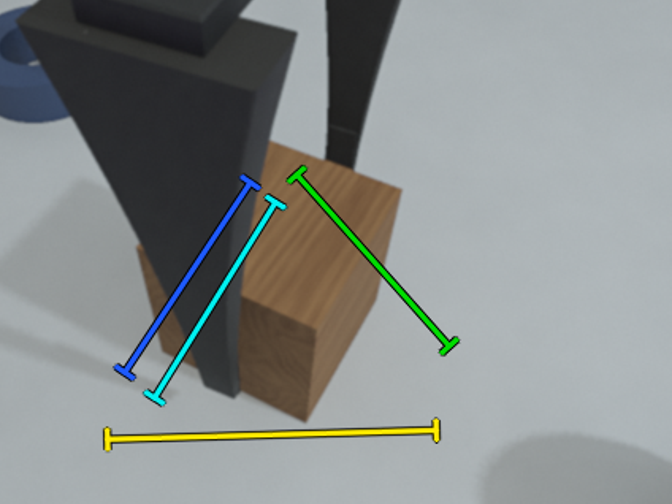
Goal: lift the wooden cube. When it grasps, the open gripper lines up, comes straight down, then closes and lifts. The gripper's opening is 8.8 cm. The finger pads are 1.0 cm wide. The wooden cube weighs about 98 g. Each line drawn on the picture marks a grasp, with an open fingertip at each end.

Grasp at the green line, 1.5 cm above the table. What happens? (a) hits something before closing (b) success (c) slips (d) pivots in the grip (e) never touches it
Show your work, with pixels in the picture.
Open fingertips: (296, 174) and (449, 346)
Way in: clear.
The fingers overlap it by 4.0 cm from their tips.
They meet a corner or a slope.
That's too steep for friction to hold.
Answer: c
